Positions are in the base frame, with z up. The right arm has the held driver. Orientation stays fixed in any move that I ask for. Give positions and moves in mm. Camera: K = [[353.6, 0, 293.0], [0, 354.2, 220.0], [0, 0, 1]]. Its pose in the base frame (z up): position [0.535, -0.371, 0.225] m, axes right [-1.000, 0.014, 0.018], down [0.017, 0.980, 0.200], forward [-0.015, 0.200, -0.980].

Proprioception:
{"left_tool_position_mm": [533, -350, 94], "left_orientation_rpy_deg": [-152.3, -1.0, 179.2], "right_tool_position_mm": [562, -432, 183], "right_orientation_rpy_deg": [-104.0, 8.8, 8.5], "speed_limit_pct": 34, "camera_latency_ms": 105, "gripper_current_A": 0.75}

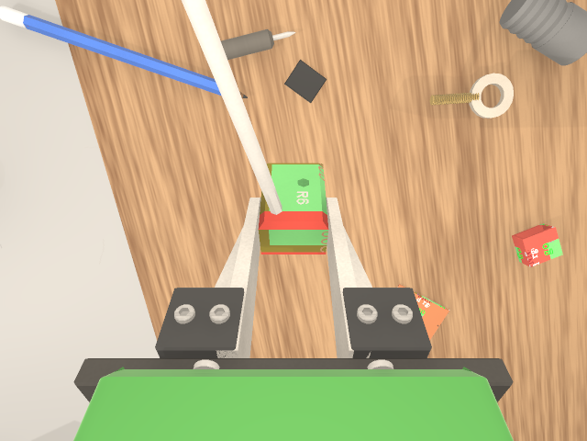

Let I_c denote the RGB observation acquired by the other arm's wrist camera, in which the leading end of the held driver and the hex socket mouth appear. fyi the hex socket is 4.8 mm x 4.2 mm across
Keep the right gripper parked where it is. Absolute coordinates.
[562, -432, 183]
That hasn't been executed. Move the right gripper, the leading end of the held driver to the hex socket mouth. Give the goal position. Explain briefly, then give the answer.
Now at [562, -432, 183]
Move by [-9, -7, -17]
x: 562 - 9 = 553
y: -432 - 7 = -439
z: 183 - 17 = 166
So: [553, -439, 166]
